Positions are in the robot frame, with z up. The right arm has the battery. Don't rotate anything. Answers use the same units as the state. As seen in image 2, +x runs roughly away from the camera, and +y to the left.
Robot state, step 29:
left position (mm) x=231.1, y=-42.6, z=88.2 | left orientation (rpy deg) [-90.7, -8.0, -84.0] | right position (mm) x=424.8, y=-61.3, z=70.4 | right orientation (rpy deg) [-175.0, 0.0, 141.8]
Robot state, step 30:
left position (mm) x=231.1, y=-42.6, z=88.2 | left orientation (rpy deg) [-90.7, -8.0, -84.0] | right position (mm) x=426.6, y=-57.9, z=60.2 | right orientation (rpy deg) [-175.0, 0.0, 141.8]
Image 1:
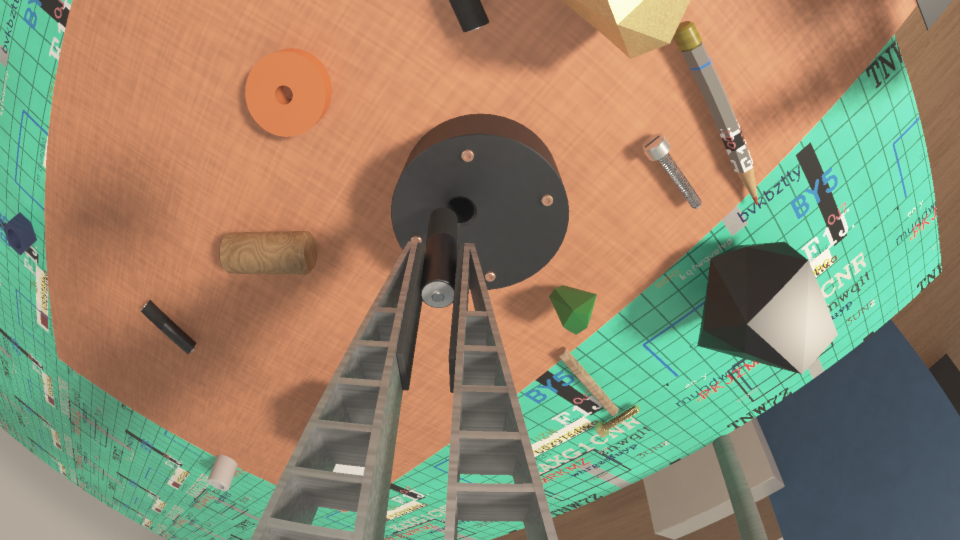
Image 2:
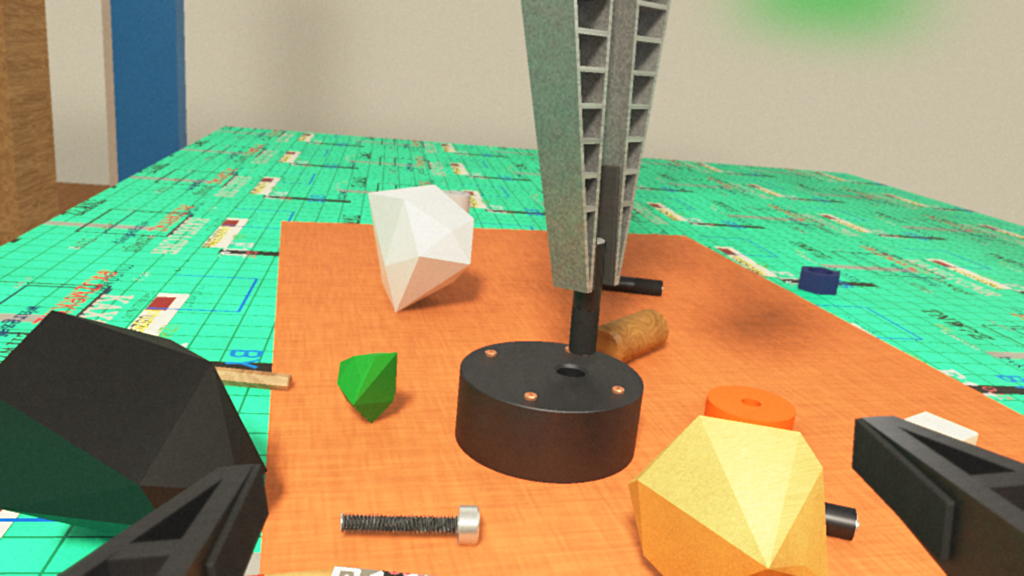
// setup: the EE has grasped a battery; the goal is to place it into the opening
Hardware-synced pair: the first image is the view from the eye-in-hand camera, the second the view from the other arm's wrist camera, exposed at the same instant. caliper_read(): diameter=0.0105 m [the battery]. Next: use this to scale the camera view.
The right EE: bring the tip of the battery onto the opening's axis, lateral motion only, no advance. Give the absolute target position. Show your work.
Now at x=426.6, y=-57.9, z=60.2
Move by x=-4.4, y=3.6, z=0.0
x: 426.6 - 4.4 = 422.2
y: -57.9 + 3.6 = -54.3
z: 60.2 + 0.0 = 60.2
=> x=422.2, y=-54.3, z=60.2
